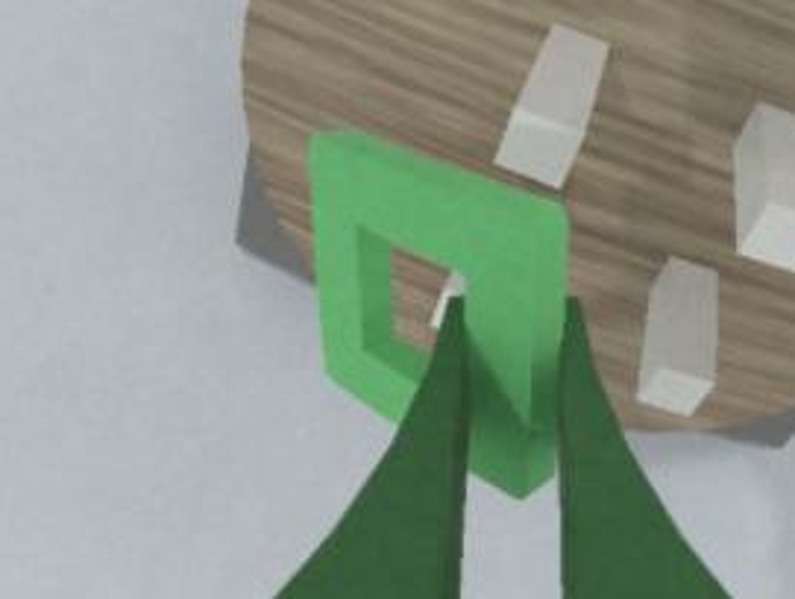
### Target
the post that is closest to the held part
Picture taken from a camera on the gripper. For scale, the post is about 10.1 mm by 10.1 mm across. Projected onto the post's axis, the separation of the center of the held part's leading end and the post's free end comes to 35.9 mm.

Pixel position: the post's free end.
(538, 149)
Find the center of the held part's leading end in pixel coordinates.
(442, 302)
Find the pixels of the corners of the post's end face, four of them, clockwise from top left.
(515, 106), (584, 134), (560, 189), (493, 162)
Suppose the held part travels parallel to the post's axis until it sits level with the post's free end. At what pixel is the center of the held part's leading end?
(520, 124)
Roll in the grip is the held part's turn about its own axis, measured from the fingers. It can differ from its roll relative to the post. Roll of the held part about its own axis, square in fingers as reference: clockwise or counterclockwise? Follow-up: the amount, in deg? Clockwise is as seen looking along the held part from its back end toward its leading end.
Clockwise, 2 degrees
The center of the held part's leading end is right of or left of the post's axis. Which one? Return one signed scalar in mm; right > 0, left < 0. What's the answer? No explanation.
-3
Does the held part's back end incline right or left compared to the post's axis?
Left
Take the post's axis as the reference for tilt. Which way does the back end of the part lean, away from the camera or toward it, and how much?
Toward the camera, 3 degrees.
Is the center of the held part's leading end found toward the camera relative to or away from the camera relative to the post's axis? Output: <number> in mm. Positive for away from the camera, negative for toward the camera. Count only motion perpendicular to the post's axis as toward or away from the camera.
-3
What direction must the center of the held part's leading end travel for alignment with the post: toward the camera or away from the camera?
Away
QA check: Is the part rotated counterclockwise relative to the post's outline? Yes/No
Yes
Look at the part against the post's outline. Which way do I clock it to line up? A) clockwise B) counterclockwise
A
